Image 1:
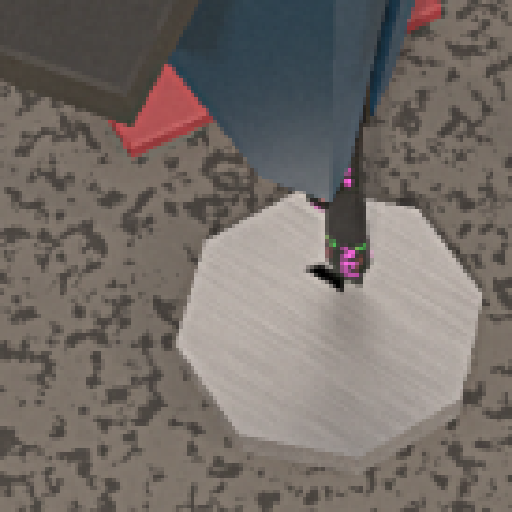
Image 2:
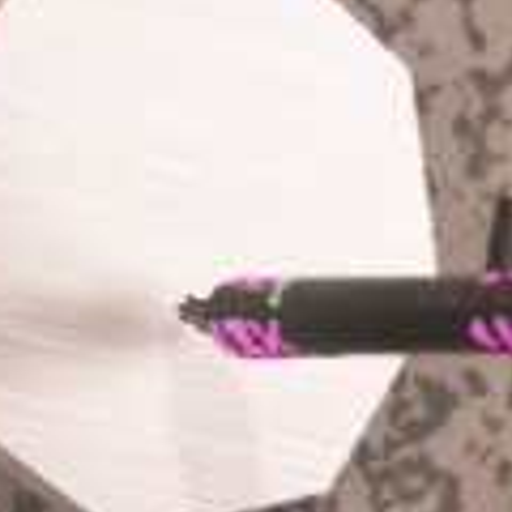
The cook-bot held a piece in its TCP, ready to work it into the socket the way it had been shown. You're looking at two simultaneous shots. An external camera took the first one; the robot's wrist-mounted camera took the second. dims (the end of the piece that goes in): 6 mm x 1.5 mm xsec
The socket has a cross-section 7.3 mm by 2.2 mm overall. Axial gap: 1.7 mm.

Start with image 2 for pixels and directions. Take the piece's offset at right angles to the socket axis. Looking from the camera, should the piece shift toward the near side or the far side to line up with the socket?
Far side
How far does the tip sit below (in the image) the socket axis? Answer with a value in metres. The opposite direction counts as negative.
-0.0001
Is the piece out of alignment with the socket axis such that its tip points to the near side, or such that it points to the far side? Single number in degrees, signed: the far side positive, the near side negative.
-1
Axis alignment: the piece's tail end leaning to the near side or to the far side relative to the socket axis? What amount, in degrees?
1° to the far side
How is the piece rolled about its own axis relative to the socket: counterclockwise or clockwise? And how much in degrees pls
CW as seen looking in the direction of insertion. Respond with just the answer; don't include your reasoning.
0°
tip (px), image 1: [349, 278]
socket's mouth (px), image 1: [328, 275]
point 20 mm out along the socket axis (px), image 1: [326, 211]
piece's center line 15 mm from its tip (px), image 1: [346, 231]
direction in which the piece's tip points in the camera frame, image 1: [-0.01, 0.35, 0.94]
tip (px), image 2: [195, 319]
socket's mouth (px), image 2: [223, 320]
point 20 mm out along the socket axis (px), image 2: [387, 324]
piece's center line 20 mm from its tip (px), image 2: [362, 316]
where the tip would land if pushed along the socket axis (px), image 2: [183, 319]
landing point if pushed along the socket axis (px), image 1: [349, 283]
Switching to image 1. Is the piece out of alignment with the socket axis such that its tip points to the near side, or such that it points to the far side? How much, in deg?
1° to the far side
